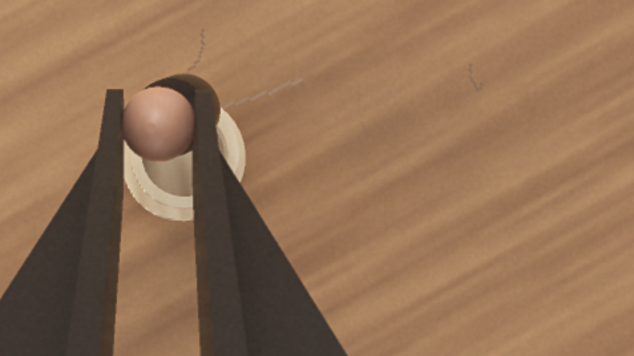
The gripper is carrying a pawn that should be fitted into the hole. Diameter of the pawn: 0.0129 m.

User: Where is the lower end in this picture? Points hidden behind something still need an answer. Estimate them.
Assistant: (184, 110)
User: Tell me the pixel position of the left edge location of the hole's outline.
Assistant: (141, 153)
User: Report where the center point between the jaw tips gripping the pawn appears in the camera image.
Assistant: (158, 127)
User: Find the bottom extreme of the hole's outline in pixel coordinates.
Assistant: (184, 196)
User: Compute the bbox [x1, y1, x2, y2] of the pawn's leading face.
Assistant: [151, 76, 217, 143]
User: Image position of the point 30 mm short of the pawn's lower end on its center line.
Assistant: (152, 128)
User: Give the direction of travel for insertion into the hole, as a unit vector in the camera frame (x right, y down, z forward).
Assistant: [-0.01, 0.08, 1.00]
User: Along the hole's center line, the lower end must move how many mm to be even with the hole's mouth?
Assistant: Unclear from nearly end-on: about 0 to 21 mm. A side view would help.
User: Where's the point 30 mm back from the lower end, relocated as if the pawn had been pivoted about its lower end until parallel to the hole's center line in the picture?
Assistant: (190, 87)
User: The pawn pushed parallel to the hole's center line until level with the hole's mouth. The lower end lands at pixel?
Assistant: (182, 117)
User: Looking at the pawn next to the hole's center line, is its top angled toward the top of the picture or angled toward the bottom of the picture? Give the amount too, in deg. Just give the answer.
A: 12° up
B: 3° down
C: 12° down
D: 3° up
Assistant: C
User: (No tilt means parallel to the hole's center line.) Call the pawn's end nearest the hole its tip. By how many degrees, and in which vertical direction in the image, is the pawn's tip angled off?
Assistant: 12° up
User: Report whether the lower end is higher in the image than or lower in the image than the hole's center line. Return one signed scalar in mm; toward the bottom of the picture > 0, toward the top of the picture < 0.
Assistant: -6.7
